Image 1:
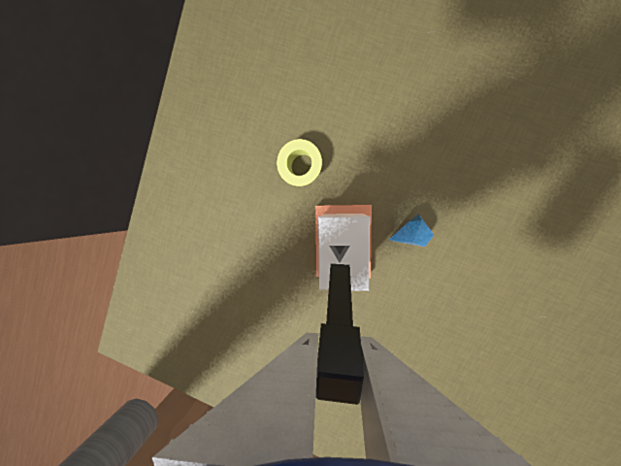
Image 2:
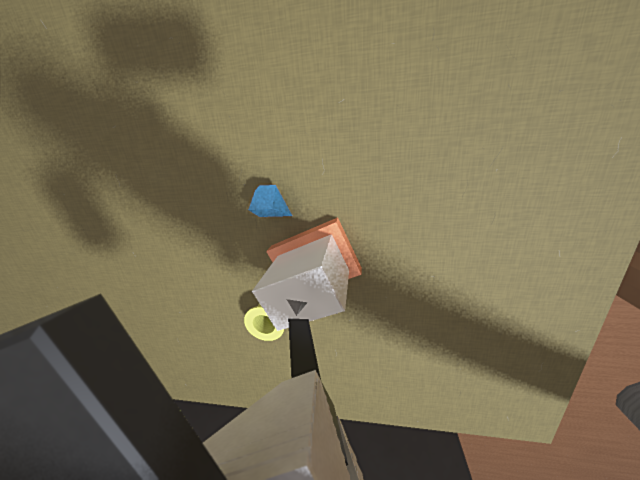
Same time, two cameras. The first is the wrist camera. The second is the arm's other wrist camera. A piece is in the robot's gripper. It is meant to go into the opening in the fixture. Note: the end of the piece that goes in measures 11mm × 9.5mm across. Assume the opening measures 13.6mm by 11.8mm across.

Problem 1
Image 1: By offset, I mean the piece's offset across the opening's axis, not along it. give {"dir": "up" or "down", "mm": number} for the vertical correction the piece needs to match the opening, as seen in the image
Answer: {"dir": "up", "mm": 5.9}

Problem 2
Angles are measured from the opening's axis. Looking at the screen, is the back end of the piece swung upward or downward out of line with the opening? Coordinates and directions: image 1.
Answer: downward
